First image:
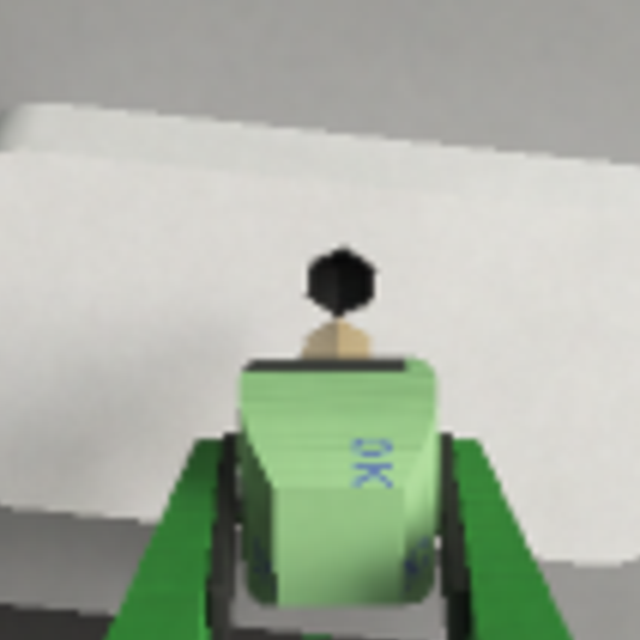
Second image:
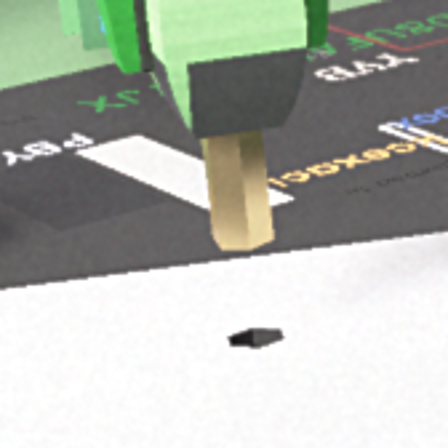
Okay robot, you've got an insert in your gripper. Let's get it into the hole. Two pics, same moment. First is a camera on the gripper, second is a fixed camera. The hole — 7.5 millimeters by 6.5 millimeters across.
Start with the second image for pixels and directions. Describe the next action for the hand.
Twist the insert 7° clockwise, as seen from its tail end. Move the insert 2.8 mm closer to the camera. Then guide it straight in.
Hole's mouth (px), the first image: (341, 282)
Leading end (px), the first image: (337, 352)
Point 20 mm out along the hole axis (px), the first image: (342, 360)
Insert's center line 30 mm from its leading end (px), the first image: (338, 492)
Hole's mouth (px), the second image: (255, 337)
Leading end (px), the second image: (243, 239)
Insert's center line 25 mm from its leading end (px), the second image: (219, 31)
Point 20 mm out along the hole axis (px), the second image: (237, 175)
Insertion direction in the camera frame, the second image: [0.03, 0.92, 0.38]
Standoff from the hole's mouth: 11.2 mm
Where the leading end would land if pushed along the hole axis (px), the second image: (253, 329)
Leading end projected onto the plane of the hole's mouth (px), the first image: (337, 309)
